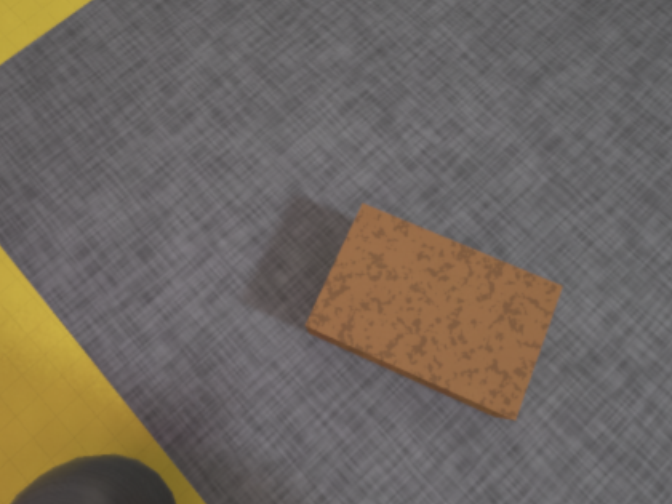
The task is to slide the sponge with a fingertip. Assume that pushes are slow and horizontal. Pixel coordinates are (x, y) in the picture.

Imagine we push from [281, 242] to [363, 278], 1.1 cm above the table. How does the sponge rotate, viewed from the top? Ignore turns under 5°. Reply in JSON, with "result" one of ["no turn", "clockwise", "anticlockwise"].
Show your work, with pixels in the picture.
In the picture, it goes mostly right.
The center of mass is at [428, 311].
The push's line passes through the center of mass.
Pushing right, through the center of mass, slides it with almost no turn.
Answer: {"result": "no turn"}
